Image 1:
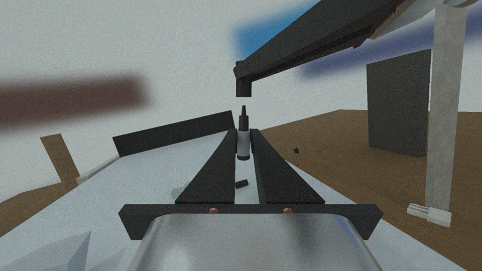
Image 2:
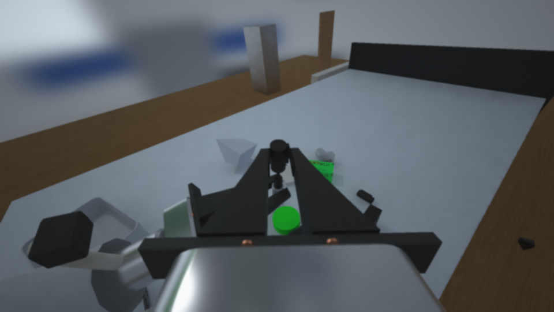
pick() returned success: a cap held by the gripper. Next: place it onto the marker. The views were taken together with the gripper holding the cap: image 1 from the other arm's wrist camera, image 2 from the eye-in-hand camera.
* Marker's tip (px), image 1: (243, 105)
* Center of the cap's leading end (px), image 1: (243, 97)
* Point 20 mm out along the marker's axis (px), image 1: (244, 84)
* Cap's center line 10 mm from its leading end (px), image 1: (243, 86)
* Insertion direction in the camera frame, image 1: [0.00, 0.98, 0.22]
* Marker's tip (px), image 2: (278, 172)
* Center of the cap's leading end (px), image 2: (278, 167)
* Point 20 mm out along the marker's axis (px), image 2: (278, 159)
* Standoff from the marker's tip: 8.0 mm
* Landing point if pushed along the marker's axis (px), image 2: (278, 172)
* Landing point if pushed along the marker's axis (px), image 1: (243, 105)
